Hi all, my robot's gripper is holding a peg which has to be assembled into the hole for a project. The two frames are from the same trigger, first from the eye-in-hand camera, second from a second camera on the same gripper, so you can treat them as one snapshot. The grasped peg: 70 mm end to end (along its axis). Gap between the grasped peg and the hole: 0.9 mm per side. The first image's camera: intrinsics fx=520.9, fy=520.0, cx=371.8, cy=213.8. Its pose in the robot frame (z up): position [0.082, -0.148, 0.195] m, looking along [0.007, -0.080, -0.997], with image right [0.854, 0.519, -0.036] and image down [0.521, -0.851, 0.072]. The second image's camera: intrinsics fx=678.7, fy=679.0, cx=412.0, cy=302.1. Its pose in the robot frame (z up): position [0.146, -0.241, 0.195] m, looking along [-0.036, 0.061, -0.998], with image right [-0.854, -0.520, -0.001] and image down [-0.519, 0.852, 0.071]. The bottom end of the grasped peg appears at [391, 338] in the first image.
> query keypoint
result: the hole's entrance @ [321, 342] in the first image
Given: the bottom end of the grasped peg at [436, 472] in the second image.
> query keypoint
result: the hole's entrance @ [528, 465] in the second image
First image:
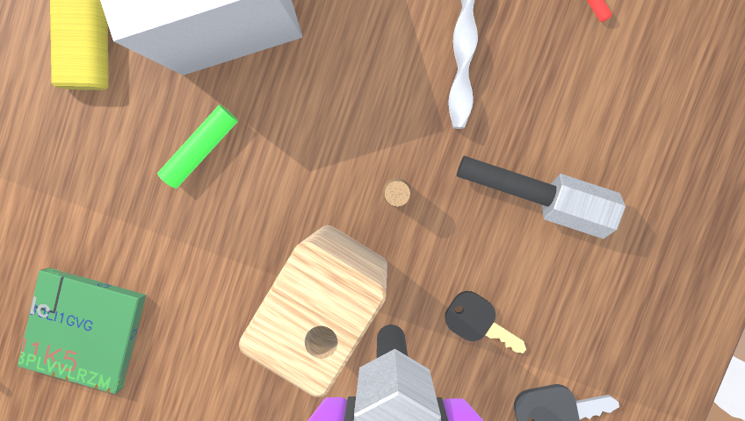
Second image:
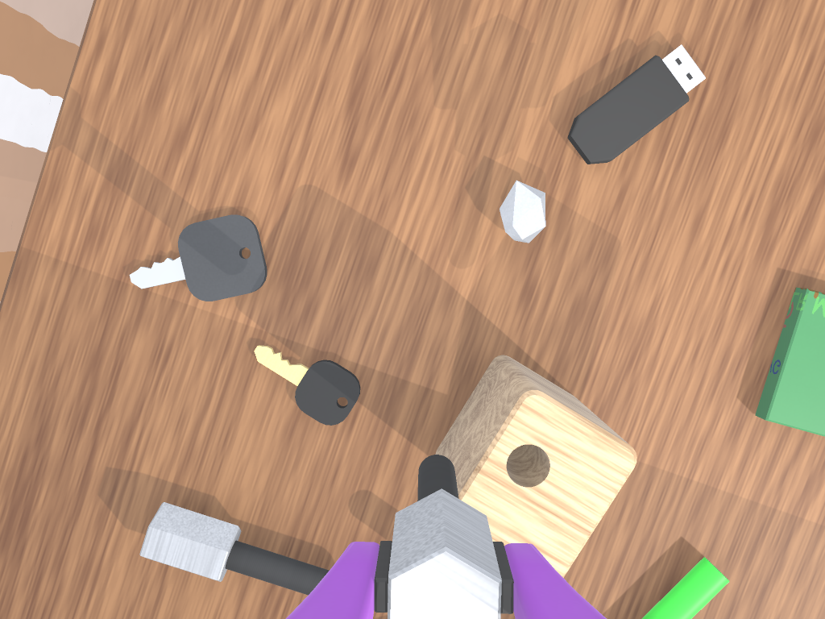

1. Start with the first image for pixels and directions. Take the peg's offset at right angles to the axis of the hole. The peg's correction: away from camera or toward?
Away from the camera.

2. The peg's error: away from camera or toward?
Toward the camera.

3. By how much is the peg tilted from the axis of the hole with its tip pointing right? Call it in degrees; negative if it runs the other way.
-1

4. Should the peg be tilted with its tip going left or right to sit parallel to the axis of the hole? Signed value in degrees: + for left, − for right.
-1
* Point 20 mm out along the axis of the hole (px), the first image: [312, 362]
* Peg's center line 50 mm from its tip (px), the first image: [394, 400]
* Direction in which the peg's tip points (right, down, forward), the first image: [0.02, -0.07, 1.00]
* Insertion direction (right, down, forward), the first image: [0.04, -0.07, 1.00]
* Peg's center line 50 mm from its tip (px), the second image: [441, 556]
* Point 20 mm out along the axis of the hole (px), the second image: [542, 492]
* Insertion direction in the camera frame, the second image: [0.00, -0.07, 1.00]
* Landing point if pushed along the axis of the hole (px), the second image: [436, 472]
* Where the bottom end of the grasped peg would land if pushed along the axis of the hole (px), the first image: [391, 338]

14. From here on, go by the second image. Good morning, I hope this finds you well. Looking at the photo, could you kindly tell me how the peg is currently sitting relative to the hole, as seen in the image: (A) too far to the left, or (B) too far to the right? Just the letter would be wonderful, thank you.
A

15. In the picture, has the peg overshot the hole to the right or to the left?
It has overshot to the left.
